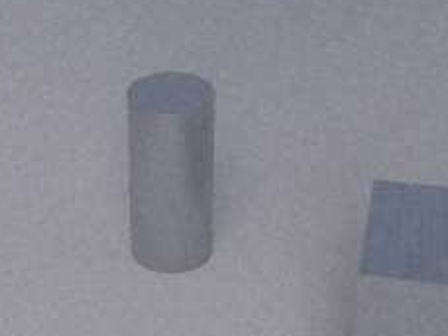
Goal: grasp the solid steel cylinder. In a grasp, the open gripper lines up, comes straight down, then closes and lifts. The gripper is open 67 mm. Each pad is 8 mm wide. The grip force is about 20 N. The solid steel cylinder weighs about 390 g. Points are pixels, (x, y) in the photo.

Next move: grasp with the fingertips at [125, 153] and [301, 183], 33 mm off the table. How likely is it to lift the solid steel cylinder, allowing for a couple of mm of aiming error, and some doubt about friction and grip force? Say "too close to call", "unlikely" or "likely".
too close to call
